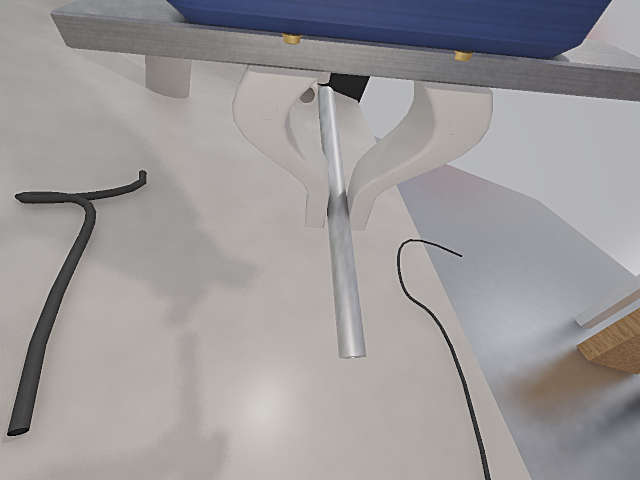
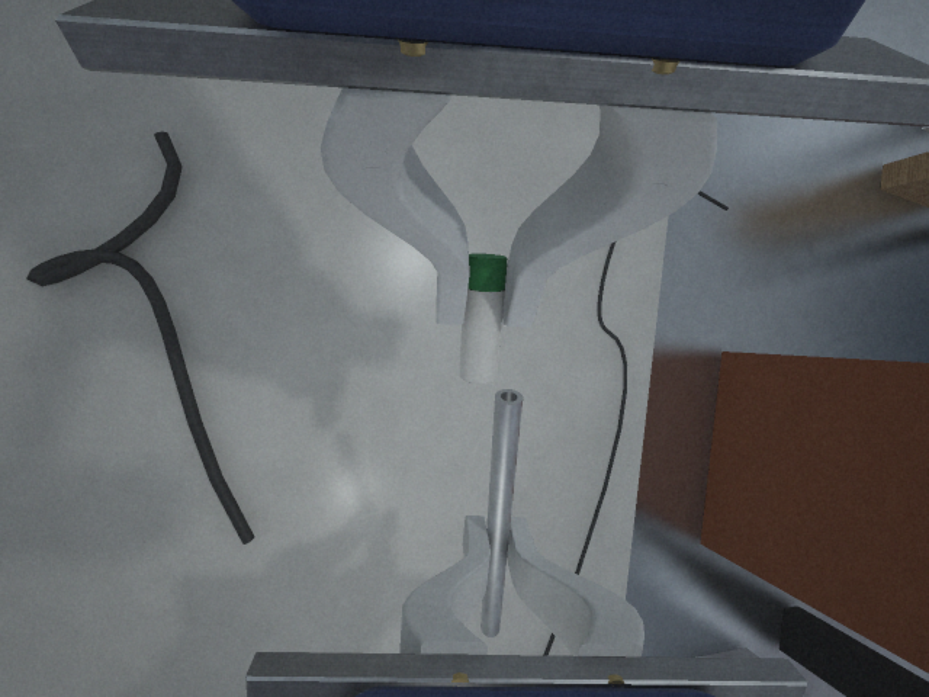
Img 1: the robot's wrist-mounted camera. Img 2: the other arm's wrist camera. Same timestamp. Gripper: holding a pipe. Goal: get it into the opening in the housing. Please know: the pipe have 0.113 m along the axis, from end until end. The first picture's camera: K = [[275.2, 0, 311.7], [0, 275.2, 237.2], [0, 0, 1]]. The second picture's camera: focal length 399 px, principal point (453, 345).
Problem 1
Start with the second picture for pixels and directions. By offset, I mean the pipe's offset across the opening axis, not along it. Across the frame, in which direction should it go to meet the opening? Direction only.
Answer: left

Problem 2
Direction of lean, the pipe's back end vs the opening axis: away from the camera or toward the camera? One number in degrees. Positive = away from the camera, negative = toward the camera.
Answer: 8

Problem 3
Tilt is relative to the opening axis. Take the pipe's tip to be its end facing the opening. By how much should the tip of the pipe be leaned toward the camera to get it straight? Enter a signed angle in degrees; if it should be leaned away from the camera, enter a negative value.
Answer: -8°

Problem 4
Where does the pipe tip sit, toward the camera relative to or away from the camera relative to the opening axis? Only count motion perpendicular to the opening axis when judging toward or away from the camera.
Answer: toward

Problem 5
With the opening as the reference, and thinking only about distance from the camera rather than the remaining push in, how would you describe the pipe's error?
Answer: Closer to the camera than the target

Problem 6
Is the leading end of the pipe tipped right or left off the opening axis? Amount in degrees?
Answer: 1 degree left
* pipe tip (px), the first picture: (325, 94)
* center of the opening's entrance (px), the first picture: (306, 94)
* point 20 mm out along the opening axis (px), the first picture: (306, 118)
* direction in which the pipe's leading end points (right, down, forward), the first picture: [-0.05, -0.89, 0.45]
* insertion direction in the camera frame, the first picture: [-0.01, -0.82, 0.57]
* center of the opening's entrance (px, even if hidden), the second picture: (477, 376)
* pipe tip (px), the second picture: (509, 396)
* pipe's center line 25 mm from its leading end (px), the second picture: (503, 464)
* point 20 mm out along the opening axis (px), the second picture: (473, 438)
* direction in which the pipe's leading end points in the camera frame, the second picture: [0.00, -0.89, -0.46]
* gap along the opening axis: 4.3 mm
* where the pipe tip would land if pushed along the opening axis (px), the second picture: (510, 382)
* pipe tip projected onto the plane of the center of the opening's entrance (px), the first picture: (325, 89)

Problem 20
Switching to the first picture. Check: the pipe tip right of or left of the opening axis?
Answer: right
